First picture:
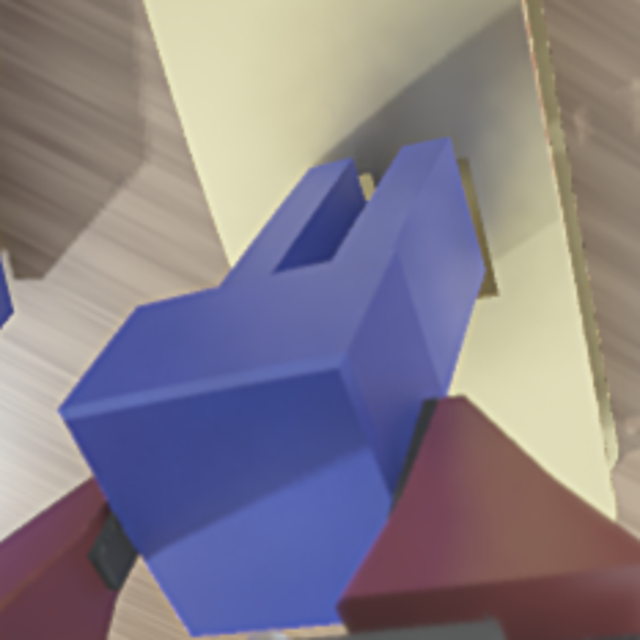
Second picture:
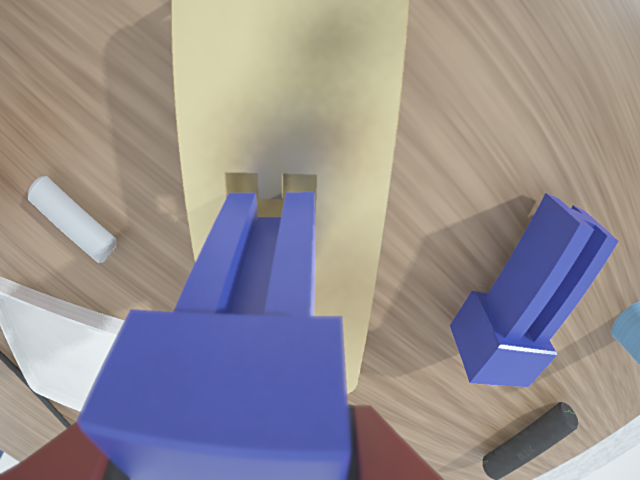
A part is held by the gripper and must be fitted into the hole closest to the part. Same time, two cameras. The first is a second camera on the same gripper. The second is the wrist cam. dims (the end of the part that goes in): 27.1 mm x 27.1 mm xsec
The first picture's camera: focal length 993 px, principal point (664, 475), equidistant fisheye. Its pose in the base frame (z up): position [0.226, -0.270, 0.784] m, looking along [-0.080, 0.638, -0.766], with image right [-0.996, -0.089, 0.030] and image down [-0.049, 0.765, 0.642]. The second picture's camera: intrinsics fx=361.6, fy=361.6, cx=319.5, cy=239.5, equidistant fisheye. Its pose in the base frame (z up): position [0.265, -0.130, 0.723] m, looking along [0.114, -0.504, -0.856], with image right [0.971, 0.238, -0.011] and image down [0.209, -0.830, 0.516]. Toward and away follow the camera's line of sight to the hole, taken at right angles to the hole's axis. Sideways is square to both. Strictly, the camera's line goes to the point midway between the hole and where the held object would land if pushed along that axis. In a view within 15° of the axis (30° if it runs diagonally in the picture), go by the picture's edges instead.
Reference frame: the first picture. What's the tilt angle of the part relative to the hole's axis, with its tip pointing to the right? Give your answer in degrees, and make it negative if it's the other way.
1

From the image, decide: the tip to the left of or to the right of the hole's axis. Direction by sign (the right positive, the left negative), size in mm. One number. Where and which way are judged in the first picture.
-3.6

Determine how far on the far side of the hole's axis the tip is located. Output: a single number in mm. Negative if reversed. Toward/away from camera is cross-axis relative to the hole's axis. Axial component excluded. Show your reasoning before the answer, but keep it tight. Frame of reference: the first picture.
The first picture: tip at (397, 218), hole at (409, 240)
The second picture: tip at (273, 229), hole at (270, 215)
Let g be the gap along the axis, d the offset away from the first picture's camera, and s the offset to the right in the first picture
s ≈ -3.6 mm
In the first picture it looks -2.9 mm out along the axis: 0.48 g + 0.88 d + 0.02 s = -2.9
In the second picture it looks 4.4 mm out along the axis: 0.47 g - 0.83 d - 0.3 s = 4.4
Solving: g = 0.7 mm, d = -3.6 mm
Answer: -3.6

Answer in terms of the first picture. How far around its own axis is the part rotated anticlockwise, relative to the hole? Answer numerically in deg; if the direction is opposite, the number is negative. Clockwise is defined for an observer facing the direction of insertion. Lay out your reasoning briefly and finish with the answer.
Across its tip, its midline runs from (330, 232) to (467, 205)
Matched to the hole, that would run from (330, 230) to (468, 208)
So it's rolled about 2° anticlockwise
Answer: 2

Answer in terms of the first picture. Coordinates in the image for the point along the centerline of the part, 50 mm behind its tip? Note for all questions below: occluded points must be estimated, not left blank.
(324, 363)

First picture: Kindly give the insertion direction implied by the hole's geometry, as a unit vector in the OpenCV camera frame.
[-0.03, -0.64, 0.77]

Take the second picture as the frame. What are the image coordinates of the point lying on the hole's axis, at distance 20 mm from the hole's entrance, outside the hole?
(261, 248)

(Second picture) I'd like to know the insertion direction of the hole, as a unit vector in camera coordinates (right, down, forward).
[0.01, -0.52, 0.86]

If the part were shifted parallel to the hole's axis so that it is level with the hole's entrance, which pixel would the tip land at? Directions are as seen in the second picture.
(273, 228)

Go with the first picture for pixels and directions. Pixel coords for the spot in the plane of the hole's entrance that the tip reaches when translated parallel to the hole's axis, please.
(398, 217)
